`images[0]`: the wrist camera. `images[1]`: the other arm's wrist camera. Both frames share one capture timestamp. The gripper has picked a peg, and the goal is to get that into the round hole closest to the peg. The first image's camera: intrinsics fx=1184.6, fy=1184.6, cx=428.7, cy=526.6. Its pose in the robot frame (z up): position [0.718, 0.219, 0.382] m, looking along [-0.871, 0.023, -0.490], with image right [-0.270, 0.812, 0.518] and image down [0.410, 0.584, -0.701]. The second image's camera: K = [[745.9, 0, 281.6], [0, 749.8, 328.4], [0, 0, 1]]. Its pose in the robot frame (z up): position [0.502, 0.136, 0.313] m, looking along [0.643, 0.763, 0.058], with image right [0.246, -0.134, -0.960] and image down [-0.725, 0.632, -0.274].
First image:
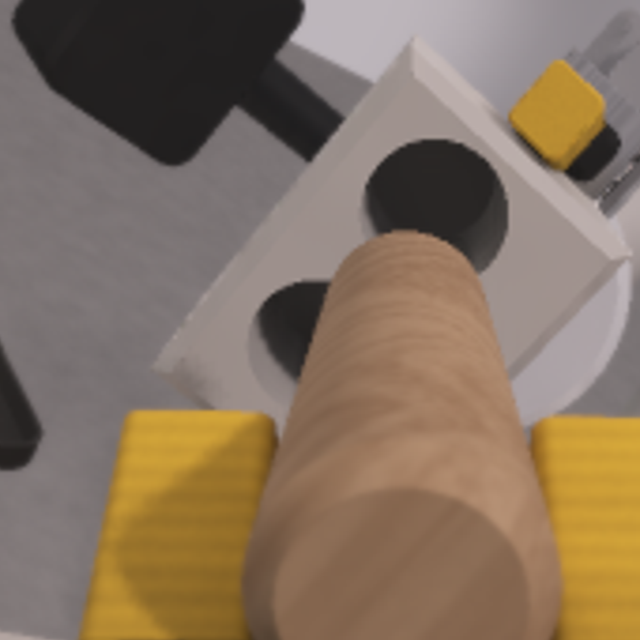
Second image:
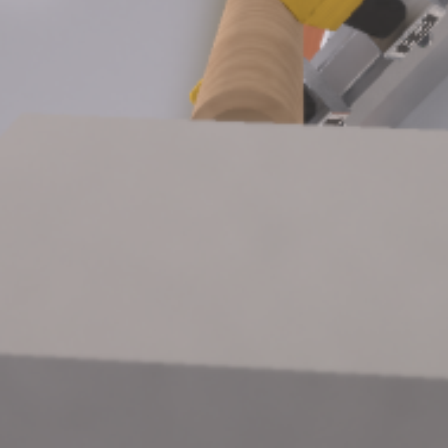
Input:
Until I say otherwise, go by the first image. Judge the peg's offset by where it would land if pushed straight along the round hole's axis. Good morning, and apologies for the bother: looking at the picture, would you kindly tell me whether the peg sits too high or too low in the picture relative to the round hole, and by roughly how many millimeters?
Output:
Too low, by 5.2 mm
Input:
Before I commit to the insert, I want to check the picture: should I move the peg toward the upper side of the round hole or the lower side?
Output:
Move it toward the upper side in the picture.
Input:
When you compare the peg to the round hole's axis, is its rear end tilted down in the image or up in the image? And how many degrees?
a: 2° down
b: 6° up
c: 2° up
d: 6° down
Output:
c
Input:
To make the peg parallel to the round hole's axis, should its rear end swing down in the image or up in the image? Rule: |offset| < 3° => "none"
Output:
none
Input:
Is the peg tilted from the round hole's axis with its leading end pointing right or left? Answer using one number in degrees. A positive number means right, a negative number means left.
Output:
-1
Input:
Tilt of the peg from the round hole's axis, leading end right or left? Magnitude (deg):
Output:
1° left
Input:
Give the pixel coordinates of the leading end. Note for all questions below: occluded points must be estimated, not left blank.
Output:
(406, 309)
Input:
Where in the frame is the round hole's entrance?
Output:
(434, 216)
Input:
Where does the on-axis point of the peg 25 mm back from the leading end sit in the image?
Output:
(405, 367)
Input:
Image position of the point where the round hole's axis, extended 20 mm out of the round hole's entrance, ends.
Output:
(434, 247)
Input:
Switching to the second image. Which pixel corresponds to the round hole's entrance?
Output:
(167, 241)
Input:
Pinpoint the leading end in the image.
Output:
(243, 153)
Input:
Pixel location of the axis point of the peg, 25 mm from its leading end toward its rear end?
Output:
(252, 93)
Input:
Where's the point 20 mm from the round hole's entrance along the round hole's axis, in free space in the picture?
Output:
(194, 169)
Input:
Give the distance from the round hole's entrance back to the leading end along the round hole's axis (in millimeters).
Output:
28.6
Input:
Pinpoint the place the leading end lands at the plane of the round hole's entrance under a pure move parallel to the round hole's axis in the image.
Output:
(218, 251)
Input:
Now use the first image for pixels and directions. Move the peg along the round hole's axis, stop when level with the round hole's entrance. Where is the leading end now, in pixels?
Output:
(410, 255)
